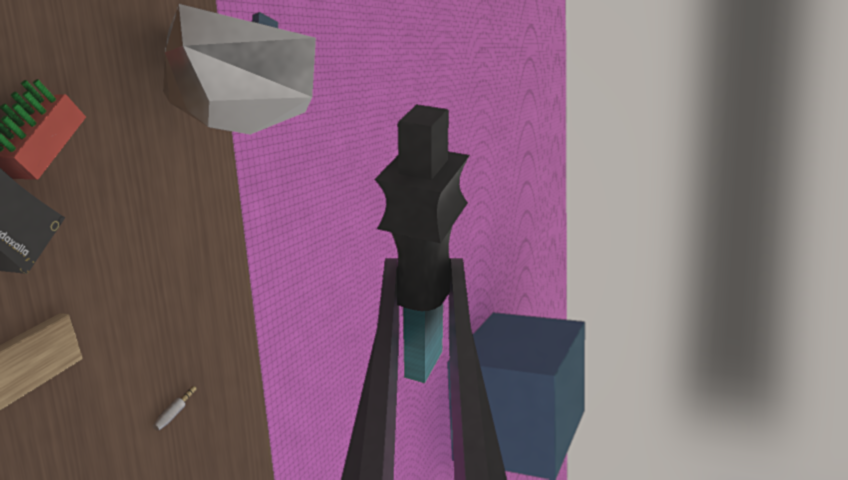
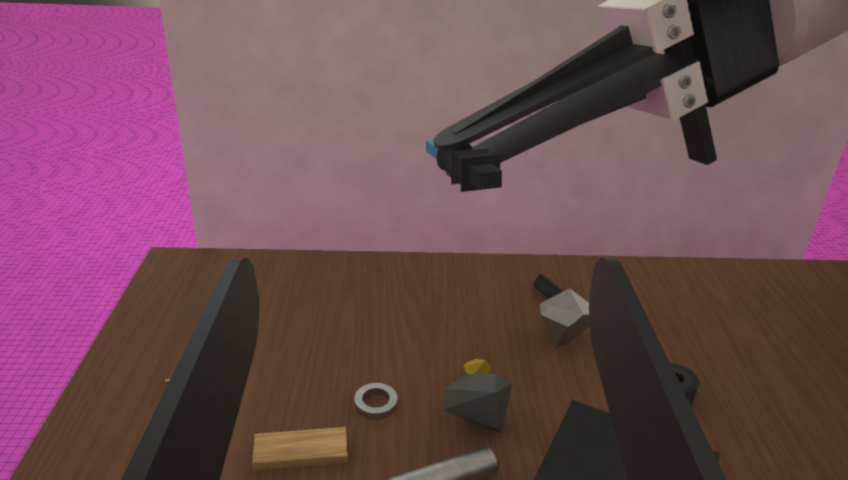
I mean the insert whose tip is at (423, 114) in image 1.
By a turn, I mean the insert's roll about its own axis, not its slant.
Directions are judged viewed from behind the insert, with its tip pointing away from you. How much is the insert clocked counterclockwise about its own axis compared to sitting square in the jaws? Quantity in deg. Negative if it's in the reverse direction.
+22
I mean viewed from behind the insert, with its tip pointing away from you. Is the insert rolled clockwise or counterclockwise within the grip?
Counterclockwise
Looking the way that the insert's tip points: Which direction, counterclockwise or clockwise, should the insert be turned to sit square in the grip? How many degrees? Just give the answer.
Clockwise, 22°
